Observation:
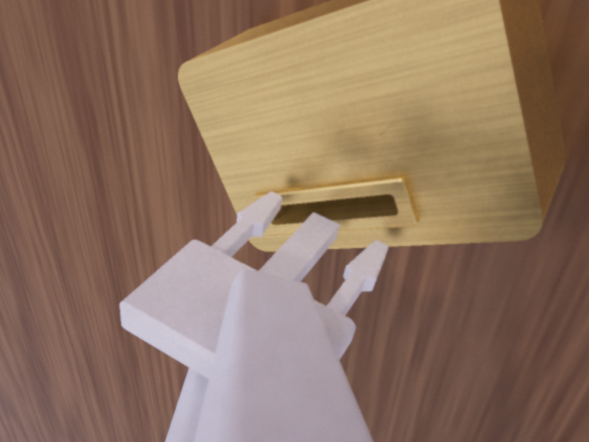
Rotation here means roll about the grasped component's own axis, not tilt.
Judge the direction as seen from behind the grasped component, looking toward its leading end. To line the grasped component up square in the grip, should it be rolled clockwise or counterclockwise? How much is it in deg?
Clockwise, 18.4°

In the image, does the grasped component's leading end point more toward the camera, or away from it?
Away

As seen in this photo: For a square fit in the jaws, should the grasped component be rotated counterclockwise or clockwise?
Clockwise

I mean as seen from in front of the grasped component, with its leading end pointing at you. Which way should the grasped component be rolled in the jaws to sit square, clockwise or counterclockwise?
Counterclockwise
